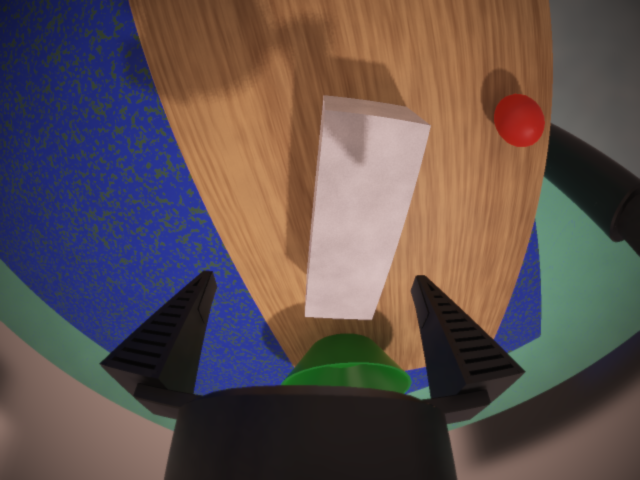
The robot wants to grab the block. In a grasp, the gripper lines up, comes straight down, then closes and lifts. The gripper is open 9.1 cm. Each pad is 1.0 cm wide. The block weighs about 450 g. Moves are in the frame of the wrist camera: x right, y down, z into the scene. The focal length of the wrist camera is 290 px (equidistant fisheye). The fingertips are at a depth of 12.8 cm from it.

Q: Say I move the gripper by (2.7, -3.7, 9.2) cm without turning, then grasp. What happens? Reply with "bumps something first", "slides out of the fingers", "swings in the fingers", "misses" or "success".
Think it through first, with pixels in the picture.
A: Open fingertips: (291, 214) and (408, 217)
Their height above the table: 1.8 cm
Way in: clear.
The fingers overlap it by 3.2 cm from their tips.
Width at the pads: 5.9 cm
Once gripped, the pads press on it head-on.
Weight: about 450 g
Center of mass: (352, 220), 0.1 cm horizontally from the middle of where it's gripped
The pads can hold that.
Answer: success

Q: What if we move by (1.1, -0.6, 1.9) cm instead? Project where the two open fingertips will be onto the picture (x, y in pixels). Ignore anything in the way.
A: (246, 262) and (420, 265)

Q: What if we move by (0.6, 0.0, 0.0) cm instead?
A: (226, 279) and (423, 282)
